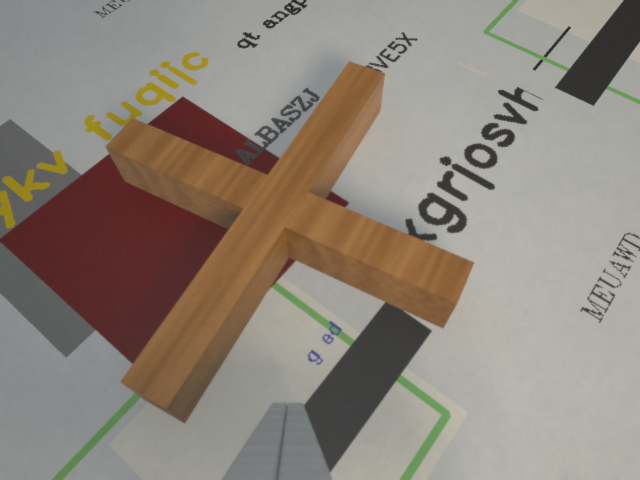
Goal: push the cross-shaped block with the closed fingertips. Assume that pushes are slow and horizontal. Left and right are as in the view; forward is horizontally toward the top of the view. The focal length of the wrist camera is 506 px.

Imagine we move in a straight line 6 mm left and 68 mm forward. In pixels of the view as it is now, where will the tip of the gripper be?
(276, 216)

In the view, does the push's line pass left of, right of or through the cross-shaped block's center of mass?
Through it

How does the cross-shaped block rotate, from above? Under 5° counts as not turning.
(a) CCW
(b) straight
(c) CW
b

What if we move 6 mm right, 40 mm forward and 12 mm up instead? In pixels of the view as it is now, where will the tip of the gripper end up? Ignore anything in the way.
(311, 274)

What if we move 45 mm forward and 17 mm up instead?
(289, 249)
